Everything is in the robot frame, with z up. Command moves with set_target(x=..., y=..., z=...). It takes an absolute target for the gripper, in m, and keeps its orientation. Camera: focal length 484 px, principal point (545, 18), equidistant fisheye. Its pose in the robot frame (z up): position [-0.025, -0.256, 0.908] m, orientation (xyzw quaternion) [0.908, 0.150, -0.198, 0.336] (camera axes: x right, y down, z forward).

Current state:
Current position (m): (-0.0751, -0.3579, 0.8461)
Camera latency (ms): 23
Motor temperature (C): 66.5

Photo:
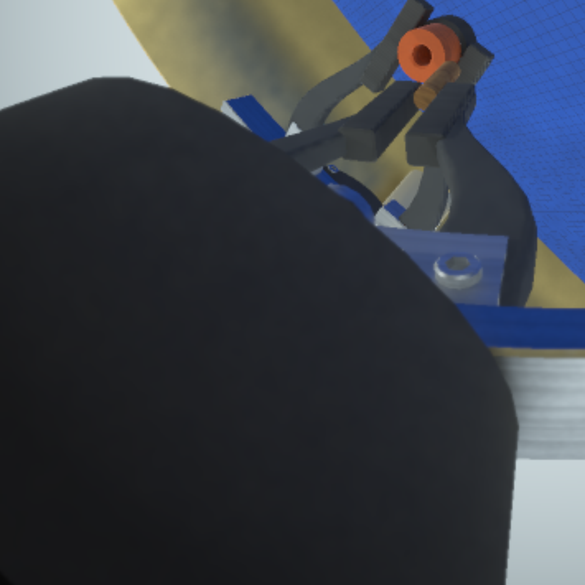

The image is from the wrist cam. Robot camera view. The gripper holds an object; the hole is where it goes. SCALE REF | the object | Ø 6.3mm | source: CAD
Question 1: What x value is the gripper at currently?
-0.0751
